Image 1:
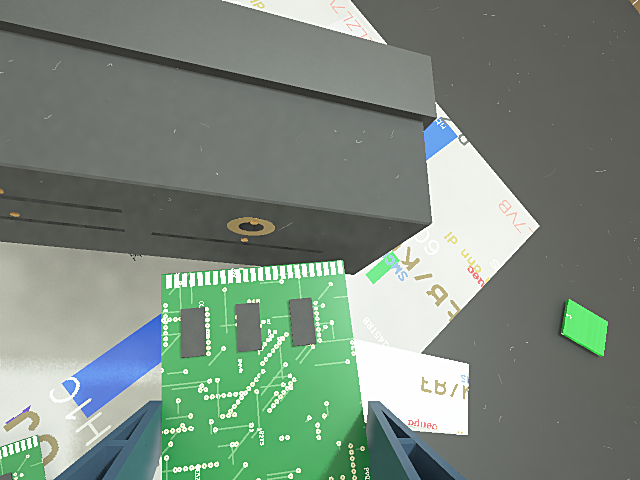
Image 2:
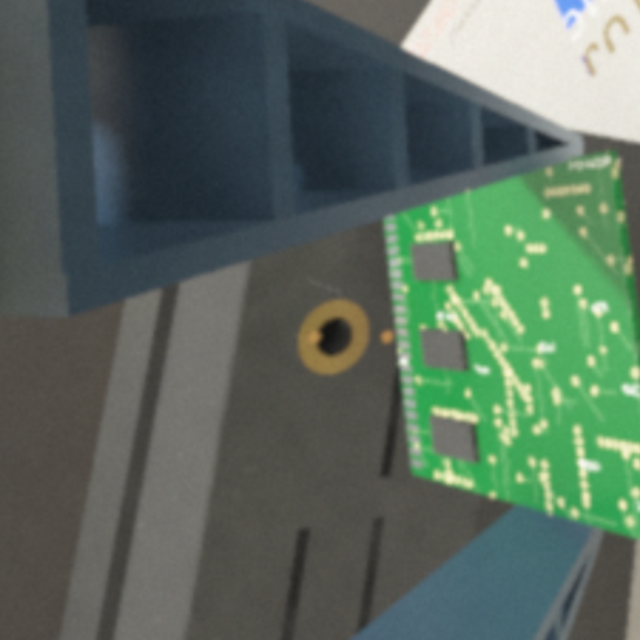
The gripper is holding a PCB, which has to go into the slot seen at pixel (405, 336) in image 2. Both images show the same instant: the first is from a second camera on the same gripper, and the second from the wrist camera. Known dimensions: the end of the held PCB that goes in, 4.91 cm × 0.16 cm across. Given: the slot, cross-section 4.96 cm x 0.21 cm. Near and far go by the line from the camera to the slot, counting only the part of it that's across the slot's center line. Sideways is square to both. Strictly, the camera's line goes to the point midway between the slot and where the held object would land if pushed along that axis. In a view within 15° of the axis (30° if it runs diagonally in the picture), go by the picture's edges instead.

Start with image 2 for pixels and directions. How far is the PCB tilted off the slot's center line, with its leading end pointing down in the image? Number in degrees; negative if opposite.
6

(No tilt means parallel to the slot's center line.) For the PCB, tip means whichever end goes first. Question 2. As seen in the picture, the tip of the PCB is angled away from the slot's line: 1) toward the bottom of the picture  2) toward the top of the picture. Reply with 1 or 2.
1

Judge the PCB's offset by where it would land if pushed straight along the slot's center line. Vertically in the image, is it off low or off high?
High

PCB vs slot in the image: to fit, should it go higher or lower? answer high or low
low

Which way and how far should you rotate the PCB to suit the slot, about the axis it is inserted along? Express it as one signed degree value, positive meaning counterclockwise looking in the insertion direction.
-13°

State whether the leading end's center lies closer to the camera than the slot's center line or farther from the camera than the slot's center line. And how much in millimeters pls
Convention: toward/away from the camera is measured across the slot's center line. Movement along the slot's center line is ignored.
closer, 6.8 mm

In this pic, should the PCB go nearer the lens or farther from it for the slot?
Farther
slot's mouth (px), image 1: x=242, y=243
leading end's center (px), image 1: x=254, y=267
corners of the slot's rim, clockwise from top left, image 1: x=151, y=232, x=323, y=251, x=321, y=253, x=151, y=234
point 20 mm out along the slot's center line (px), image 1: x=238, y=311
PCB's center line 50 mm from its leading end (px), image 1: x=268, y=468
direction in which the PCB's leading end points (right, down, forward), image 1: [-0.11, -0.94, 0.31]
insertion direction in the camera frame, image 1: [0.00, -0.94, 0.34]
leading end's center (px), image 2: x=399, y=327
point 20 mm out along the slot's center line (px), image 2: x=463, y=354
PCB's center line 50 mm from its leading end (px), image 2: x=582, y=339
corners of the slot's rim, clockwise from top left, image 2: x=420, y=201, x=430, y=202, x=390, y=476, x=379, y=477
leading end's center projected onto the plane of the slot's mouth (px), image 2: x=376, y=320
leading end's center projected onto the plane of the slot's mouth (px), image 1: x=256, y=237
